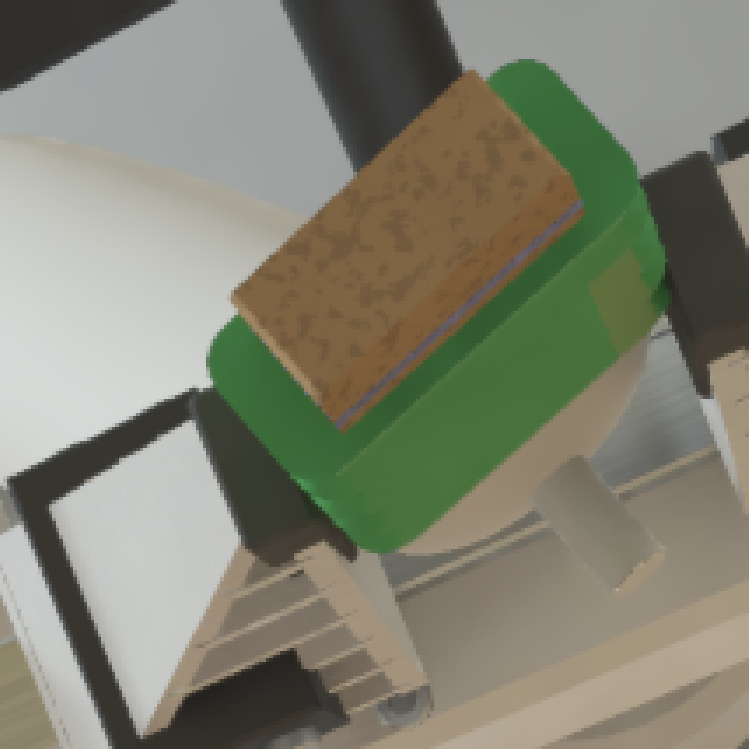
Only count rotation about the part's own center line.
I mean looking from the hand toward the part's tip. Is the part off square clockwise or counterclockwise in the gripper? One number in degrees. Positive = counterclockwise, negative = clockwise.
-18.1
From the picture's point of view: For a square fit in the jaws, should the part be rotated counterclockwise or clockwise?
Clockwise
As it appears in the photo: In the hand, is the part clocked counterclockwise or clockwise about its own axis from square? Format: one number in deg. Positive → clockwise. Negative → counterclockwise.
-18.1
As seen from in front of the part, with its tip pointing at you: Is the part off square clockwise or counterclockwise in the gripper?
Counterclockwise
